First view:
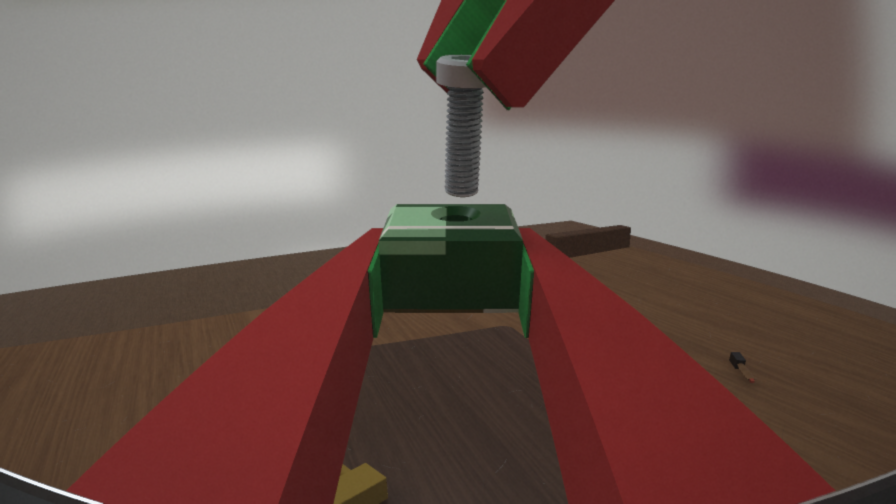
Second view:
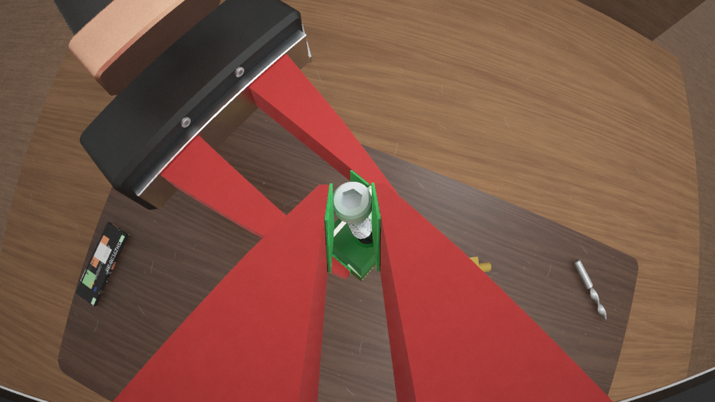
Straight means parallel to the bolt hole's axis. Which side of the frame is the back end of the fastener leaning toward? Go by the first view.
Right
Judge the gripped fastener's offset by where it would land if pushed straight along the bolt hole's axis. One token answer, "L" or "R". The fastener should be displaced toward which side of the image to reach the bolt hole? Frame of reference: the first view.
L
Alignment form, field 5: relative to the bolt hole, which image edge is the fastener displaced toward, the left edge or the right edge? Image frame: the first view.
Right edge
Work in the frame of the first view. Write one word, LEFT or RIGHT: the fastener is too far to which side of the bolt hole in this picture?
RIGHT
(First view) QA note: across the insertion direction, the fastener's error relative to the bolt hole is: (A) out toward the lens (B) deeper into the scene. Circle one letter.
A
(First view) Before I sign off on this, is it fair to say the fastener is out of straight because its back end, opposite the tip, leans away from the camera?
No
